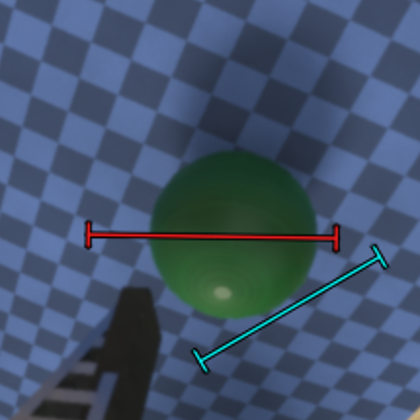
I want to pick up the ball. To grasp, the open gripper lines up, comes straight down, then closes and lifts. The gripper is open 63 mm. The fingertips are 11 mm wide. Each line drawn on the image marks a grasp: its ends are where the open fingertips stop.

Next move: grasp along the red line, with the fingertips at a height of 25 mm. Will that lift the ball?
Yes.
